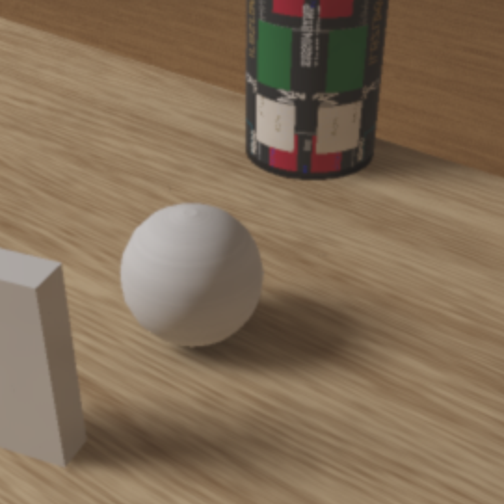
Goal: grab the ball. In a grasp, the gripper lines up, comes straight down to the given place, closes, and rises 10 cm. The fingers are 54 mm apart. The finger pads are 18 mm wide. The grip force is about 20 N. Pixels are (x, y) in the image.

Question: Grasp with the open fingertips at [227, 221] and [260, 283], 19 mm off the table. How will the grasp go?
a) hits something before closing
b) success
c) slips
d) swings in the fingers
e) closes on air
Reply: a
